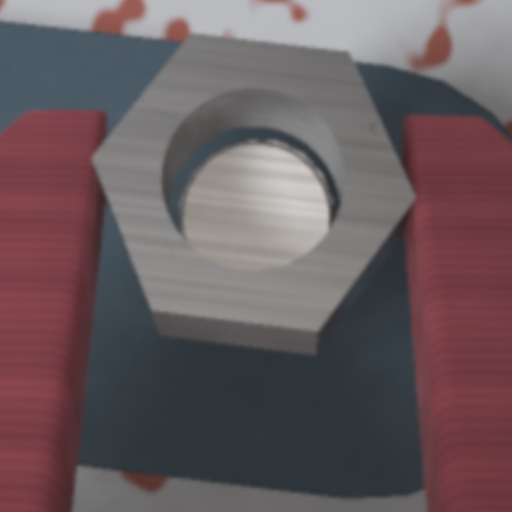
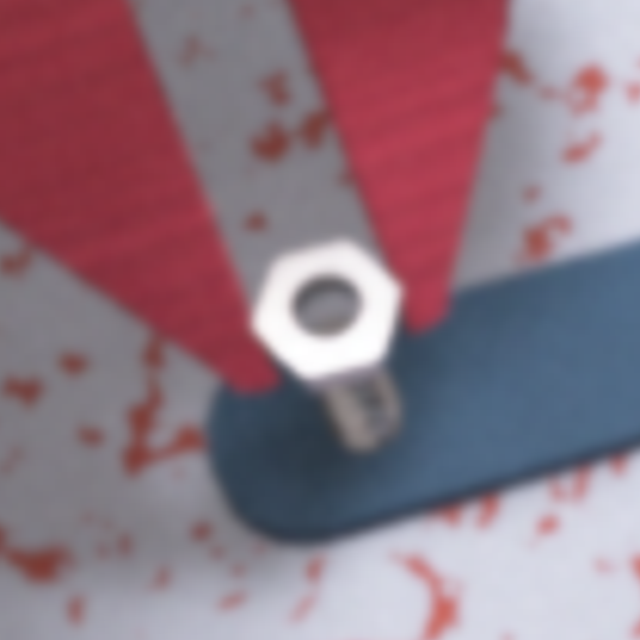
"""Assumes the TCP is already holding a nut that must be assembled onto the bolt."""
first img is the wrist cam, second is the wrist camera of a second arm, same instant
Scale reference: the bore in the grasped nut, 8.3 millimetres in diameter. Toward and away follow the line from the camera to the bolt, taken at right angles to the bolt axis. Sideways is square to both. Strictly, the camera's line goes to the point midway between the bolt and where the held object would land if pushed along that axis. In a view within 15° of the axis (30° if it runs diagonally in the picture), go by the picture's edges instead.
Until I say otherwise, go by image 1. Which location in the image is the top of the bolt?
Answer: [256, 217]
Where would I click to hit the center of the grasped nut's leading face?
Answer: [254, 210]
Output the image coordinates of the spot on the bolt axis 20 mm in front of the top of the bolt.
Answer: [258, 176]
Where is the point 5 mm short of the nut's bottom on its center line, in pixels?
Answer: [253, 186]
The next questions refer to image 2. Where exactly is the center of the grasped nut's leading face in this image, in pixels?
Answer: [333, 329]
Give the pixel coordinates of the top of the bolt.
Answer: [338, 345]
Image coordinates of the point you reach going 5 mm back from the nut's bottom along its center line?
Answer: [328, 313]
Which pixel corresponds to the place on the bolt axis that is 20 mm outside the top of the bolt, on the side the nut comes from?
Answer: [307, 259]
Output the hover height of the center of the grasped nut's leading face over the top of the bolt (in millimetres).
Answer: 4.0
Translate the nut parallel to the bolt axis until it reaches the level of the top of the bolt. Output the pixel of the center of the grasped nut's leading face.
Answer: [339, 345]
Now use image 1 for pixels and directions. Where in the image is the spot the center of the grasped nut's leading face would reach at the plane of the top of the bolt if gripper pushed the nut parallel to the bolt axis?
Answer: [254, 218]
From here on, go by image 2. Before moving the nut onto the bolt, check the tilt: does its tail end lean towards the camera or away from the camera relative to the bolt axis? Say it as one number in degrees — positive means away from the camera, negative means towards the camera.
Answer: -8
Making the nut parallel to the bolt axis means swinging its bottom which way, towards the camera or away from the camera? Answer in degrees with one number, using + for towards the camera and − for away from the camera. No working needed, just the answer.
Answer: 8
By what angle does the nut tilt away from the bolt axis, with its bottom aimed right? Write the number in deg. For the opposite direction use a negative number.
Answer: -1
